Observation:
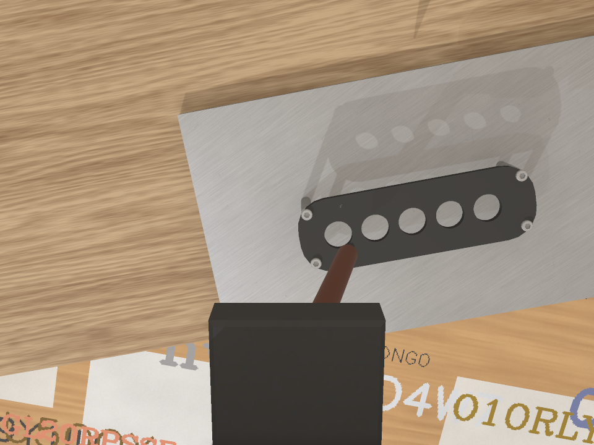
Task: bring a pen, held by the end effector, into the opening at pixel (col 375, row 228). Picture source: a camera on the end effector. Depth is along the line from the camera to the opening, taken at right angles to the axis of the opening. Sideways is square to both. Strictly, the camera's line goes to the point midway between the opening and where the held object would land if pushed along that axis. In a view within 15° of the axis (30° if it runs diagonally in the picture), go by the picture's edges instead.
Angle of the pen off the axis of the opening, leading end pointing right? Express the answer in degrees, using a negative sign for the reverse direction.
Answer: 11

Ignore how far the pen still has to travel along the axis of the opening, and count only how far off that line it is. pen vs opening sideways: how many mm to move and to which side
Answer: 12 mm, right

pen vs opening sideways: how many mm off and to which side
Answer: 12 mm, left

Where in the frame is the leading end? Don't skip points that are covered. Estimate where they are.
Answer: (352, 242)

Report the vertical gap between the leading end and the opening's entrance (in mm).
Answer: 22

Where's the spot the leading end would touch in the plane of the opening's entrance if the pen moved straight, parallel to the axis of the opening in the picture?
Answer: (348, 229)
